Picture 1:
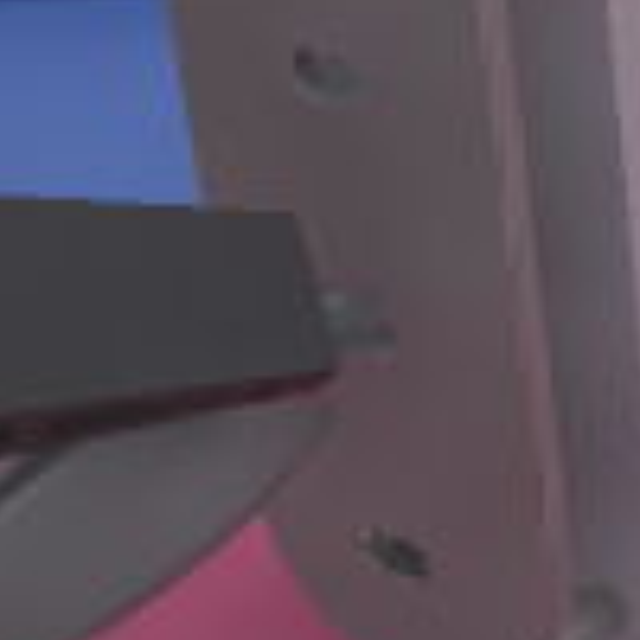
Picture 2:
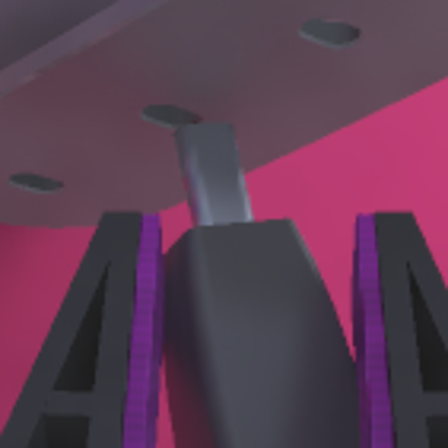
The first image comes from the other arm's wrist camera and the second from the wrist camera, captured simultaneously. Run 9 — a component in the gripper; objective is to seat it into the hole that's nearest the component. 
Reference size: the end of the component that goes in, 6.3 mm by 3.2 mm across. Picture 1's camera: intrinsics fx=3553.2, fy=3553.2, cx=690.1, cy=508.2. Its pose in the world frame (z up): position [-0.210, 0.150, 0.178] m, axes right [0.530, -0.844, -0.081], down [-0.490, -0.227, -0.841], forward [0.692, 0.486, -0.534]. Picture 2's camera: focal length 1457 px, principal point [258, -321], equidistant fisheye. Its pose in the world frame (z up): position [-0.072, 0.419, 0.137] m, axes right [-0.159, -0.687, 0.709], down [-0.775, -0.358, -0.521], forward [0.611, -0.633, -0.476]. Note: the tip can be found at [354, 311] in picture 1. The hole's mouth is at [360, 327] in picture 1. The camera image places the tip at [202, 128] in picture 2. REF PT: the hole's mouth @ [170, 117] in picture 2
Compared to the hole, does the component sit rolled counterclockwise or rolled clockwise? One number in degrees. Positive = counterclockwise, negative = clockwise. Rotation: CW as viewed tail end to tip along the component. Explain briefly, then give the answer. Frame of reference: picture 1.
Across its tip, its midline runs from [345, 293] to [363, 328]
Matched to the hole, that would run from [351, 293] to [356, 328]
So it's rolled about 26° counterclockwise
Answer: 26

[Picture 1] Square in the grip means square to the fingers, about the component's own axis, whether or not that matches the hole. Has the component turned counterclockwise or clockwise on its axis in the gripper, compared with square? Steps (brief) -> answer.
Across its tip, its midline runs from [345, 293] to [363, 328]
Square in the fingers, that would run from [340, 295] to [367, 326]
So it's rolled about 20° clockwise
Answer: clockwise

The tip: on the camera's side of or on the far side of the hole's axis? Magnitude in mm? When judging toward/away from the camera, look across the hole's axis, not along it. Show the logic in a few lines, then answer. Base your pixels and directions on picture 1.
Picture 1: tip at [354, 311], hole at [360, 327]
Picture 2: tip at [202, 128], hole at [170, 117]
Let g be the gap along the axis, d the offset away from picture 1's camera, and s the offset downward in picture 1
s ≈ -1.4 mm
In picture 1 it looks -0.3 mm out along the axis: 0.8 g + 0.61 d = -0.3
In picture 2 it looks 3.2 mm across the axis (right is positive): -0.99 d - 0.12 s = 3.2
Solving: g = 2.0 mm, d = -3.1 mm
Answer: camera's side, 3.1 mm

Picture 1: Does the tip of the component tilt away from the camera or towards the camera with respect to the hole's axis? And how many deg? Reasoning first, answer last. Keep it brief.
If it were straight, the component would be seen about 53° from end-on
It's seen about 45° from end-on
Its tail end leans 53 - 45 = 8° towards the camera, so its tip points away from the camera
Answer: away, 8°

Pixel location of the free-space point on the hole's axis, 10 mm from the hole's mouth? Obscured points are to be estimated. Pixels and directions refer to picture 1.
[276, 381]

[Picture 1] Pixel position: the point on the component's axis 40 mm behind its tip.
[36, 545]

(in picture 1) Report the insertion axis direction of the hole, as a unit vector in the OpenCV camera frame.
[0.61, -0.47, 0.64]

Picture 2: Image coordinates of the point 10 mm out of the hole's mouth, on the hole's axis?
[176, 205]

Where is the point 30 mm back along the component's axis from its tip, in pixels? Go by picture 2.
[265, 409]

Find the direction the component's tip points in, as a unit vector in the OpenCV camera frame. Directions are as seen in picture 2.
[-0.21, -0.77, 0.61]

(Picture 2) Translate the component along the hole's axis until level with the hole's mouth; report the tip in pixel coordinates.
[201, 111]

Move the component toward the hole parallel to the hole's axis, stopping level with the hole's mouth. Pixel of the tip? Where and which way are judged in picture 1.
[370, 300]
